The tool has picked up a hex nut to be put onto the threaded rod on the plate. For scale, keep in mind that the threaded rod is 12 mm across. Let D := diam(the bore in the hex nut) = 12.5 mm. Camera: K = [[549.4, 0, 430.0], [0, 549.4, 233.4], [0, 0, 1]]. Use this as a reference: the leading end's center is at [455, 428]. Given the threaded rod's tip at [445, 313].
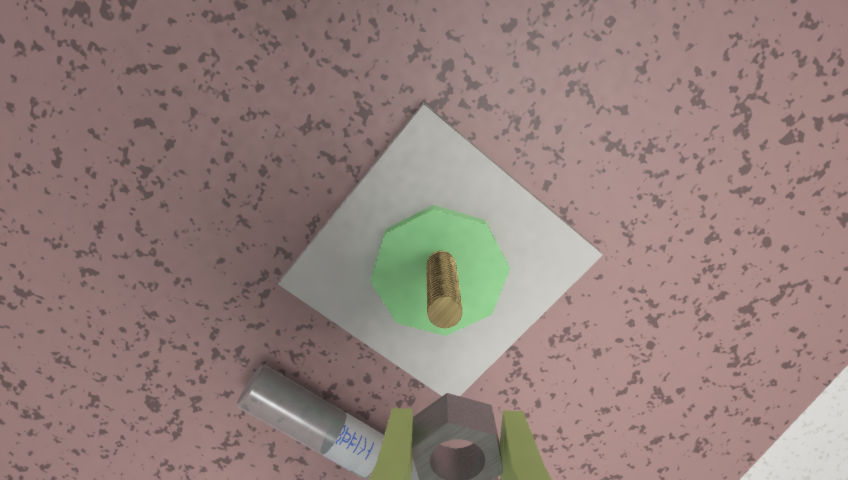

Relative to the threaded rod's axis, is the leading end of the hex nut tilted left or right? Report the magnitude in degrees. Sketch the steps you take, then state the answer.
Leading end at [455, 428]
10 mm back along its center line: [457, 460]
If it were straight, that would be at [458, 459]
The difference has a component of 1.2 px left
At about 4.46 px/mm, that's 1.2 / 4.46 = 0.3 mm
Its tail end leans asin(0.3 / 10) = 2° that way, so its leading end points right
Answer: 2 degrees right

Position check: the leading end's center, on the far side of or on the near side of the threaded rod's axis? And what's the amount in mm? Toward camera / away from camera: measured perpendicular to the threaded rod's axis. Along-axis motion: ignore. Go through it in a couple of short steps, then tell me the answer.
Leading end at [455, 428], threaded rod at [445, 313]
Gap along the axis ≈ 52.9 mm
Pushed straight on, it lands at [446, 318]
Its miss has a component of 5.1 px to the far side
Scale that way ≈ 2.67 px/mm
Offset = 5.1 / 2.67 = 1.9 mm
Answer: 1.9 mm to the far side
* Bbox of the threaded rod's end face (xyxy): [427, 298, 462, 328]
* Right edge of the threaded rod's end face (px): [462, 312]
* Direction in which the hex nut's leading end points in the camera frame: [0.01, -0.39, 0.92]
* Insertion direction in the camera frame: [-0.01, -0.36, 0.93]
